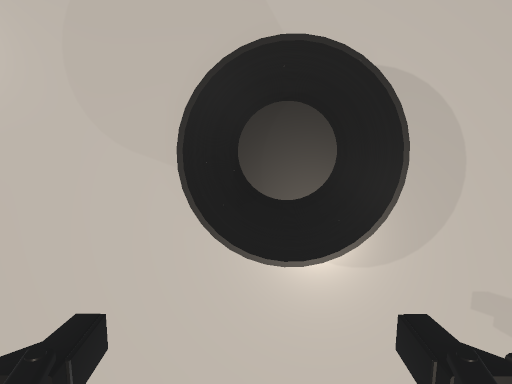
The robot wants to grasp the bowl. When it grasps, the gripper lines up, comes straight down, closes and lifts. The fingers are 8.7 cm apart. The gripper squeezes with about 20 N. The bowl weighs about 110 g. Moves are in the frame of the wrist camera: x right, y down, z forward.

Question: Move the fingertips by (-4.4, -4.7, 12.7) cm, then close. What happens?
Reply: It swings in the fingers, since they grip too far from its center of mass.
